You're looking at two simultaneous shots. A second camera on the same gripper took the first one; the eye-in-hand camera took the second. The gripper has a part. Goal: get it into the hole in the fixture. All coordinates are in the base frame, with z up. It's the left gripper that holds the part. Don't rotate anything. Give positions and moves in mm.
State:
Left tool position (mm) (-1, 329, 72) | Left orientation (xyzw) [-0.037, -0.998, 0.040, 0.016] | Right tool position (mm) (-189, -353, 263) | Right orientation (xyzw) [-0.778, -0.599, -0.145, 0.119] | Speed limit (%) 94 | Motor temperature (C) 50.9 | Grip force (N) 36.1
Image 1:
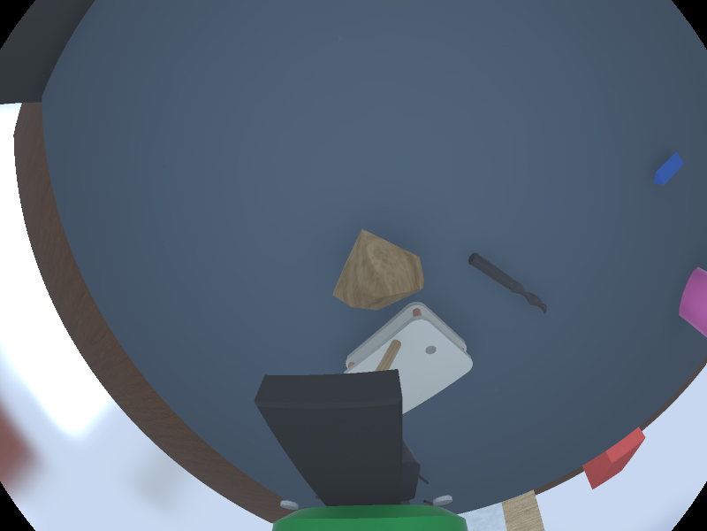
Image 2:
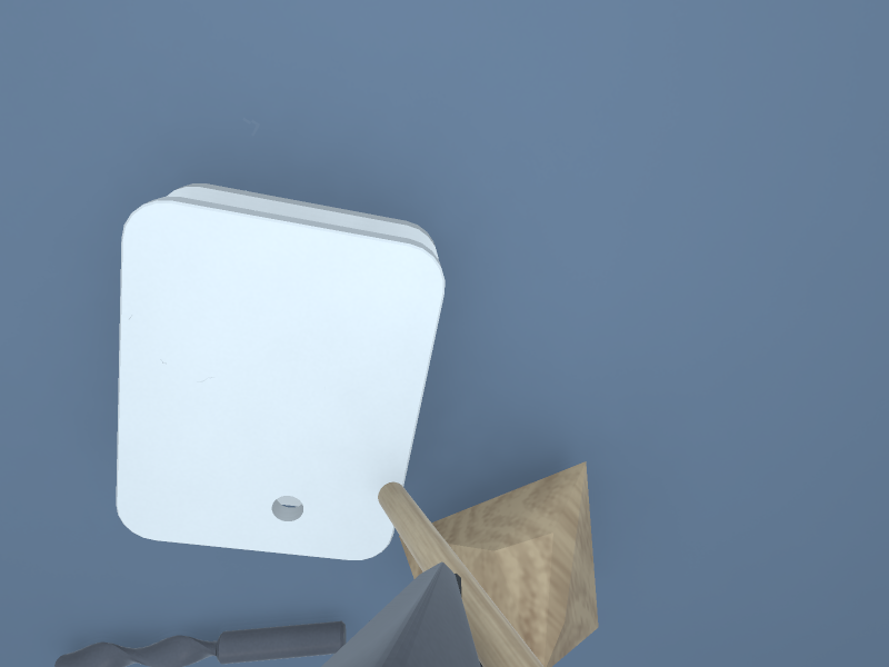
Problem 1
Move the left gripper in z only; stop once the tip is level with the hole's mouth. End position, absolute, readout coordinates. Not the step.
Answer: (-1, 329, 69)

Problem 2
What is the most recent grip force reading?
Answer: 36.1 N
